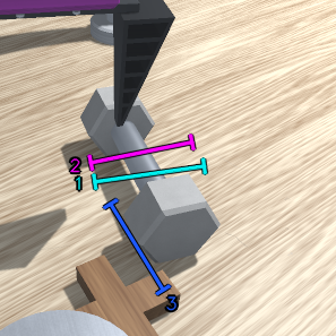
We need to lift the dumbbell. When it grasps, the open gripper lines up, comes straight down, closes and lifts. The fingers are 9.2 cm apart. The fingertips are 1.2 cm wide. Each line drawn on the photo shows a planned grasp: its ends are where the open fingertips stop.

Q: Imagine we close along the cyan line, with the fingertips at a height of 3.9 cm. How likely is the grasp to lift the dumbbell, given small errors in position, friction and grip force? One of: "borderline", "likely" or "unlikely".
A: unlikely
